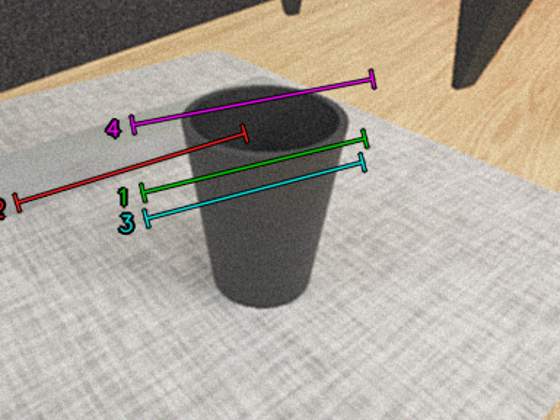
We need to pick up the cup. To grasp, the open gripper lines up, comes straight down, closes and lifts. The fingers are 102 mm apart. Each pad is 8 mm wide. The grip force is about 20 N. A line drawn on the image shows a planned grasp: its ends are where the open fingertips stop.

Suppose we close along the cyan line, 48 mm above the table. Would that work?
Yes
